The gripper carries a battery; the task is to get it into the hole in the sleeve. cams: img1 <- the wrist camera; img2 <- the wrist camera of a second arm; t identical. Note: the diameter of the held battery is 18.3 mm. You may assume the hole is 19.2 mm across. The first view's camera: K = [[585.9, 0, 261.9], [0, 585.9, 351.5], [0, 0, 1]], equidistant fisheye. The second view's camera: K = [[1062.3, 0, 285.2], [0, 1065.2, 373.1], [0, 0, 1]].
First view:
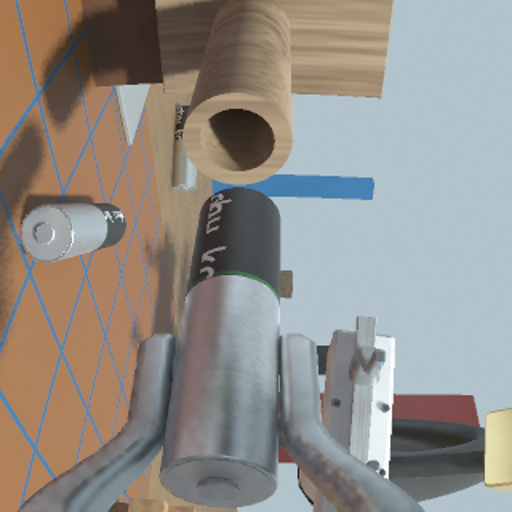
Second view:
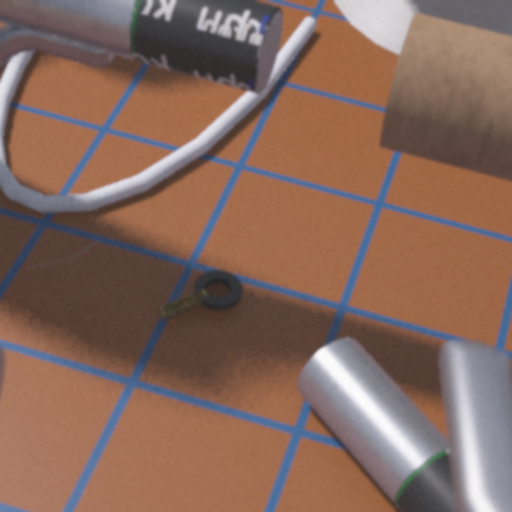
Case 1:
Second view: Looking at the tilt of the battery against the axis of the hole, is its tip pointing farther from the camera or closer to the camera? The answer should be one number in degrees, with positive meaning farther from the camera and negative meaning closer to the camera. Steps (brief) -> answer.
Tip at [270, 51]
30 mm back along its center line: [137, 15]
If it were straight, that would be at [136, 17]
The difference has a component of 0.9 px farther from the camera
At about 1.49 px/mm, that's 0.9 / 1.49 = 0.6 mm
Its rear end leans asin(0.6 / 30) = 1° that way, so its tip points closer to the camera
So: -1
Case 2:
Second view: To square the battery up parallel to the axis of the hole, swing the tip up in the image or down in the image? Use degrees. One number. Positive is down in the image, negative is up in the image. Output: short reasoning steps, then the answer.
Tip at [270, 51]
30 mm back along its center line: [137, 15]
If it were straight, that would be at [136, 17]
The difference has a component of 2.6 px up in the image
At about 4.89 px/mm, that's 2.6 / 4.89 = 0.5 mm
Its rear end leans asin(0.5 / 30) = 1° that way, so its tip points down in the image
So: -1
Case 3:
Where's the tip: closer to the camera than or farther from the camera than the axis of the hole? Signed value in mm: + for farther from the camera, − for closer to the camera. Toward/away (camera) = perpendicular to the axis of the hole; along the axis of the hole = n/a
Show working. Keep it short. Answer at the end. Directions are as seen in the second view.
The second view: tip at [270, 51], hole at [397, 81]
The first view: tip at [240, 219], hole at [237, 141]
Let g be the gap along the axis, d the offset away from the second view's camera, and s the offset downward in the second view
s ≈ 0.5 mm
In the second view it looks 27.5 mm out along the axis: 1.0 g - 0.08 d = 27.5
In the first view it looks 2.7 mm across the axis (right is positive): -0.68 d - 0.73 s = 2.7
Solving: g = 27.1 mm, d = -4.5 mm
So: -4.5
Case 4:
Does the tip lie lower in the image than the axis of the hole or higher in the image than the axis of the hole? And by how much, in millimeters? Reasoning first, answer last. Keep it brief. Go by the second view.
Tip at [270, 51], hole at [397, 81]
Gap along the axis ≈ 27.3 mm
Pushed straight in, it lands at [395, 83]
Its miss has a component of 2.7 px down in the image
Scale that way ≈ 4.98 px/mm
Offset = 2.7 / 4.98 = 0.5 mm
So: Lower, 0.5 mm
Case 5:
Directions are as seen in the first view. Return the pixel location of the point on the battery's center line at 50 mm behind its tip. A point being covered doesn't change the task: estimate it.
[224, 405]
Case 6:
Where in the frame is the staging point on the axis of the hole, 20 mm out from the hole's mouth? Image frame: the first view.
[231, 186]
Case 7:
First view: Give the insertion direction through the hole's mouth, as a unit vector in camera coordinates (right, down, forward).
[0.03, -0.79, 0.61]
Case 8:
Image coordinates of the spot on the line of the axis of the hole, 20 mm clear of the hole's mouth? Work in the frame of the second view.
[307, 58]
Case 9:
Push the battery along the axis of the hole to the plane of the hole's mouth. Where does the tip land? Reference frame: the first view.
[246, 153]
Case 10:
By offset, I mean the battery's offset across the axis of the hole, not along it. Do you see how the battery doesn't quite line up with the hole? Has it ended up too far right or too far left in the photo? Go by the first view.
It's ended up too far right.
